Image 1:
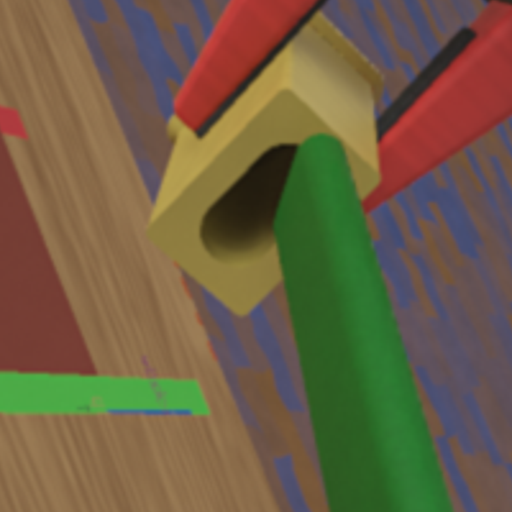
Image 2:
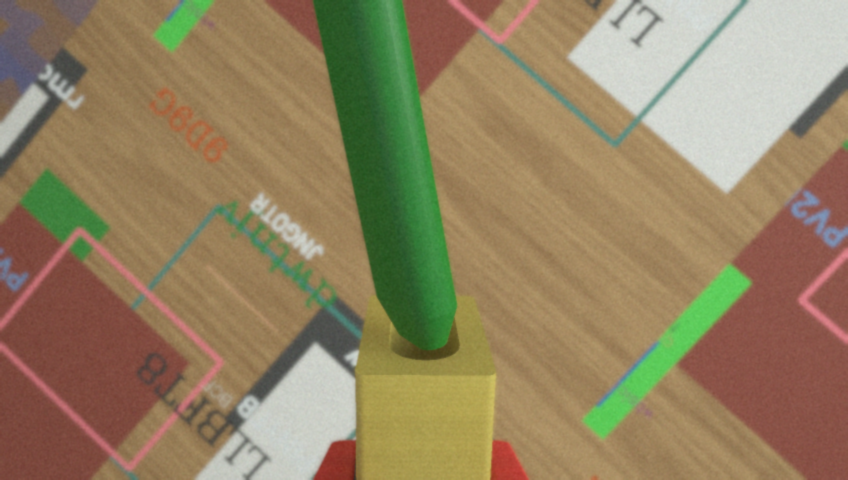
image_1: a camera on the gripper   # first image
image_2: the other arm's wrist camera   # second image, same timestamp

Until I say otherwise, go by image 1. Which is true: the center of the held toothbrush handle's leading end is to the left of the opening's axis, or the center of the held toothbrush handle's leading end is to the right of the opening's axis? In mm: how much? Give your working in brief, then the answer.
Leading end at (304, 173), opening at (262, 206)
Gap along the axis ≈ 1.6 mm
Pushed straight in, it lands at (304, 168)
Its miss has a component of 37.8 px right
Scale that way ≈ 10.15 px/mm
Offset = 37.8 / 10.15 = 3.7 mm
Answer: 3.7 mm right

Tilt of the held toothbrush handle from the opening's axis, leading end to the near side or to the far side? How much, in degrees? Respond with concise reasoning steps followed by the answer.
Leading end at (304, 173)
30 mm back along its center line: (344, 335)
If it were straight, that would be at (297, 283)
The difference has a component of 48.9 px to the far side
At about 11.38 px/mm, that's 48.9 / 11.38 = 4.3 mm
Its back end leans asin(4.3 / 30) = 8° that way, so its leading end points to the near side
Answer: 8° to the near side

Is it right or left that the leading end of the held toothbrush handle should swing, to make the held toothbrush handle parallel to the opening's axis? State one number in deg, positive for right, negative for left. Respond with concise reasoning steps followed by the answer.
Leading end at (304, 173)
30 mm back along its center line: (344, 335)
If it were straight, that would be at (297, 283)
The difference has a component of 52.5 px right
At about 12.3 px/mm, that's 52.5 / 12.3 = 4.3 mm
Its back end leans asin(4.3 / 30) = 8° that way, so its leading end points left
Answer: +8

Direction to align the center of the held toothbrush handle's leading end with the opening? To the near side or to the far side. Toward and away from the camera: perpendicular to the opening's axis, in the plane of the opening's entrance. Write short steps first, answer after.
Image 1: leading end at (304, 173), opening at (262, 206)
Image 2: leading end at (421, 336), opening at (423, 328)
Let g be the gap along the axis, d the offset away from image 1's camera, and s the offset to the right in image 1
s ≈ 3.7 mm
In image 1 it looks -3.8 mm out along the axis: 0.31 g + 0.95 d - 0.04 s = -3.8
In image 2 it looks -0.8 mm out along the axis: 0.92 g + 0.31 d - 0.25 s = -0.8
Solving: g = 1.6 mm, d = -4.4 mm
Answer: far side

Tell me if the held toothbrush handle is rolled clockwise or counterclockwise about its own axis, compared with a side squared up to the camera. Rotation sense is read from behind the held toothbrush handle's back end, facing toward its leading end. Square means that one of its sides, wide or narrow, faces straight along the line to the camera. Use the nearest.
clockwise

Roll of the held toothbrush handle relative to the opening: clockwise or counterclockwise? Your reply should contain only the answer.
counterclockwise

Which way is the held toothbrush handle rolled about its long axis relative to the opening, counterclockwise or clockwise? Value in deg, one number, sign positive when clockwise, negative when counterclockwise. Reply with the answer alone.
-26
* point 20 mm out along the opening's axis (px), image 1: (253, 277)
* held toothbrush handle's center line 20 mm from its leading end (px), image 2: (381, 136)
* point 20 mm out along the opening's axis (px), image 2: (427, 145)
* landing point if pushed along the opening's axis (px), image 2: (421, 351)

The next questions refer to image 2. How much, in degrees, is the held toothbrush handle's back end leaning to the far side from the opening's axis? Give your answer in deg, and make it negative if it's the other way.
+1
